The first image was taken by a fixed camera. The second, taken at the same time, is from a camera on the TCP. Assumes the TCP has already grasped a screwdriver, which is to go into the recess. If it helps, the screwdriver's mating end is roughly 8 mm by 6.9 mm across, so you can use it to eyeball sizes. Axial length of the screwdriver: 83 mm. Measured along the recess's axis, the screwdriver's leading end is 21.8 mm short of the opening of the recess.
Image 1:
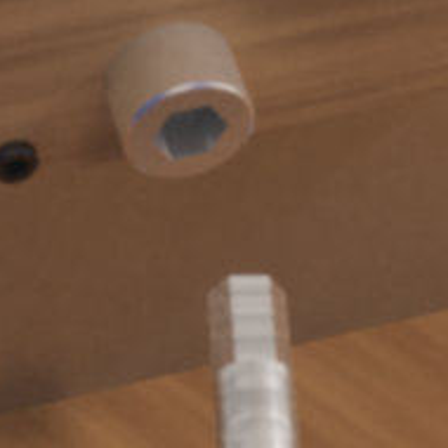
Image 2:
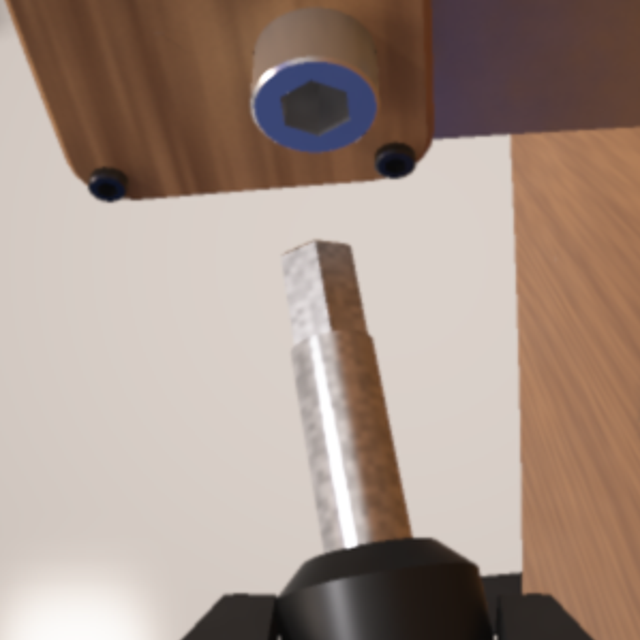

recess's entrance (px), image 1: (190, 133)
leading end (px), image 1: (246, 290)
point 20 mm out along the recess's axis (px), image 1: (241, 276)
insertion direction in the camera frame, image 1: [-0.25, -0.59, 0.76]
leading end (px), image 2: (315, 256)
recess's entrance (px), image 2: (315, 108)
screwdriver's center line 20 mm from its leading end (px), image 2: (350, 447)
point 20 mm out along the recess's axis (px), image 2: (316, 241)
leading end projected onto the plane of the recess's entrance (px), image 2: (314, 109)
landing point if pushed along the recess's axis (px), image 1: (189, 132)
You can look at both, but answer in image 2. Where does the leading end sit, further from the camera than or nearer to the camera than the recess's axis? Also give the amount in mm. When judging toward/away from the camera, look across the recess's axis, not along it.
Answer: further, 0.1 mm
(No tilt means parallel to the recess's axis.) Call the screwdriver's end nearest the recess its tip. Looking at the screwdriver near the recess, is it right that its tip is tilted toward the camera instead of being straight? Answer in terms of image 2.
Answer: Yes
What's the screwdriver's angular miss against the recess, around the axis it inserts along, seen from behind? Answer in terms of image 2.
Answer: 3 degrees clockwise
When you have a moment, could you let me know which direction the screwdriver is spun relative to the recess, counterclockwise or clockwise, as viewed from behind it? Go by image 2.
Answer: Clockwise
